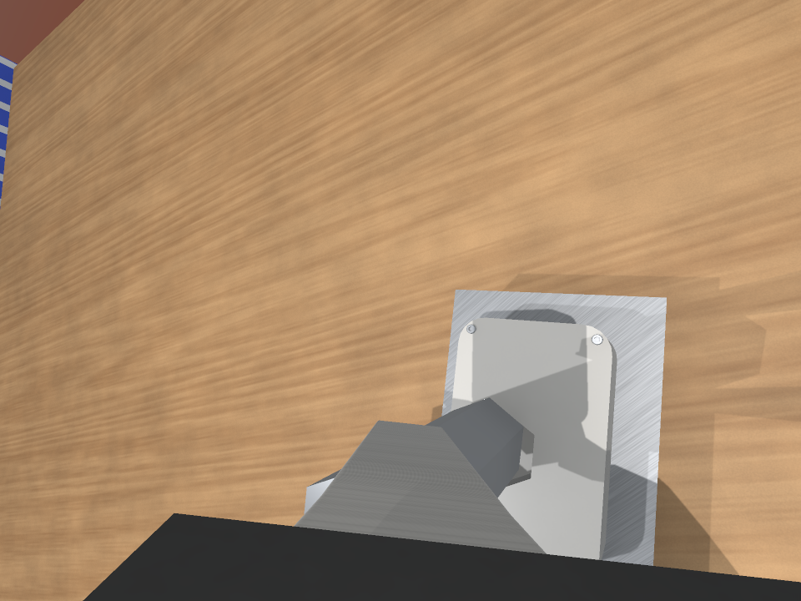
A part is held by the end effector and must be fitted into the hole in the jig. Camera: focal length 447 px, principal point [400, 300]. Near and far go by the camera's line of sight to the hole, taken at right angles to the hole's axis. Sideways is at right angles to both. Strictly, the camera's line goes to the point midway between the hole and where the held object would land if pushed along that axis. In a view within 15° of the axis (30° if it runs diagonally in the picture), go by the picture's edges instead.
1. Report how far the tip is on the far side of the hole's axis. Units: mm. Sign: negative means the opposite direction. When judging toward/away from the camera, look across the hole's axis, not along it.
0.1
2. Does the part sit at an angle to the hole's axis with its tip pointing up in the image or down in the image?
Up
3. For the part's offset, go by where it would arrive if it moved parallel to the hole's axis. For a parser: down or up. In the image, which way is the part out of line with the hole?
up
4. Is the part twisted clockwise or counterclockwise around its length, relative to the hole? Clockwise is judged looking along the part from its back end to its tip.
Clockwise
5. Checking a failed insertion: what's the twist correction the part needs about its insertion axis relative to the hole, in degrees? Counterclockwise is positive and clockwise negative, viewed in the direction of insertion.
3°
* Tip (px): [484, 438]
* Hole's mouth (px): [496, 448]
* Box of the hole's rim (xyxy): [461, 409, 534, 489]
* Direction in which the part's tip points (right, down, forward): [0.46, 0.03, 0.89]
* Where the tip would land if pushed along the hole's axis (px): [491, 436]
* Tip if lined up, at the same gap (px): [490, 451]
